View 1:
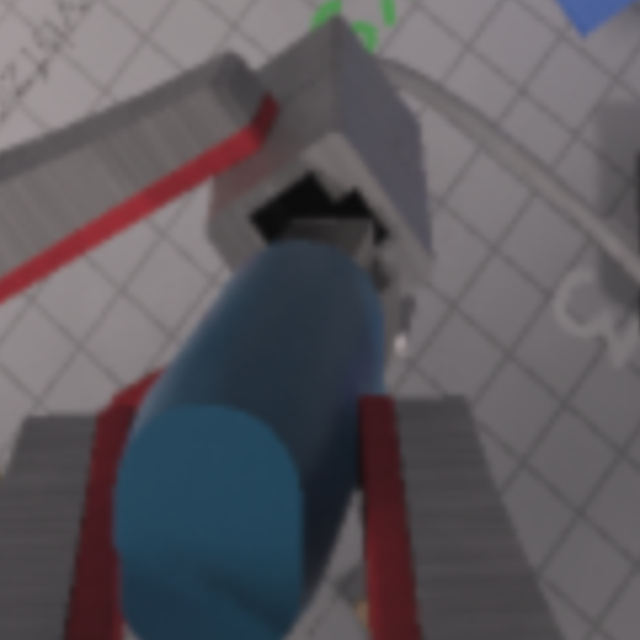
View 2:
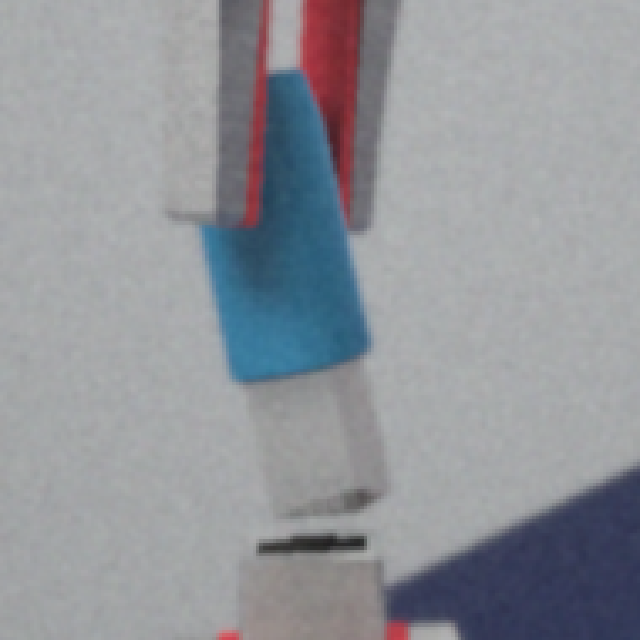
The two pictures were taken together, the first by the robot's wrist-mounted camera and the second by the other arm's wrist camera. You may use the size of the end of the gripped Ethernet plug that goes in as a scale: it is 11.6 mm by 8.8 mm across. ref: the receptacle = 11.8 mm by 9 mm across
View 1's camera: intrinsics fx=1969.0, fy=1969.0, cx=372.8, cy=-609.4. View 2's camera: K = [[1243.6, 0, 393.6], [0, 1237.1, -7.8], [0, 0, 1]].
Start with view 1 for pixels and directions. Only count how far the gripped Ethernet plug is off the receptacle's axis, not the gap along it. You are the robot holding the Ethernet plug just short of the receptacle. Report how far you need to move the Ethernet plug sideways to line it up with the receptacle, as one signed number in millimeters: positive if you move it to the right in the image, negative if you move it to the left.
-1.3 mm
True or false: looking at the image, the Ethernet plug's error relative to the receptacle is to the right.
True
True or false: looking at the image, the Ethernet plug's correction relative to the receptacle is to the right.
False
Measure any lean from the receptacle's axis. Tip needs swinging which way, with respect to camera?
Toward the camera.
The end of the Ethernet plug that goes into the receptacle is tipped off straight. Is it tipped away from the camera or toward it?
away
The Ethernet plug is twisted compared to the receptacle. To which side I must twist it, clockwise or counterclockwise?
Counterclockwise
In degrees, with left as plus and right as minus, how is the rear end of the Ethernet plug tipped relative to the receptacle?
+9°
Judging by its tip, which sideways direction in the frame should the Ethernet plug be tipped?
Left
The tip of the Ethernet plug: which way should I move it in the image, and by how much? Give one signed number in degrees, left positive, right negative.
9°
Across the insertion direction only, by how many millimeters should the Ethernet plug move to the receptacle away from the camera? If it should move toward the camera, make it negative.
-1.9 mm
